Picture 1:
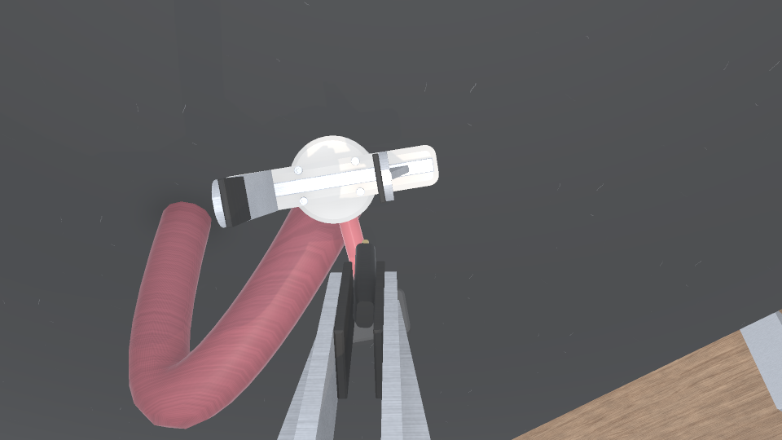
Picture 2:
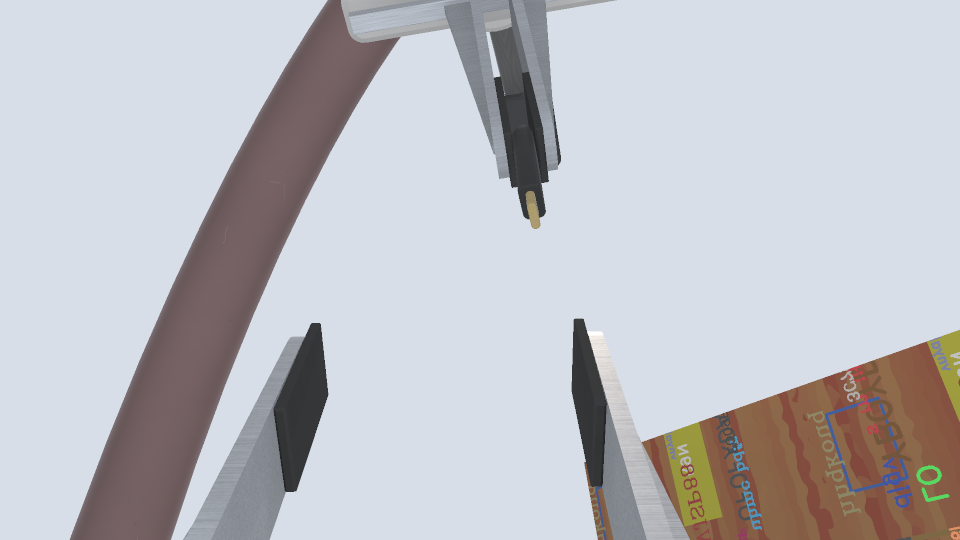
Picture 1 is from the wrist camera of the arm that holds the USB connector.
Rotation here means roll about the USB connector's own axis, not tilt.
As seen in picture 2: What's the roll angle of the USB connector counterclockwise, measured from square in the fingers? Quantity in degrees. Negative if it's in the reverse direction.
+4.4

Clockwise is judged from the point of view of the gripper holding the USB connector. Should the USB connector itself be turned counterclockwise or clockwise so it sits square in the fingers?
Counterclockwise

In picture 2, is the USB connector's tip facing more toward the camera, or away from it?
Toward
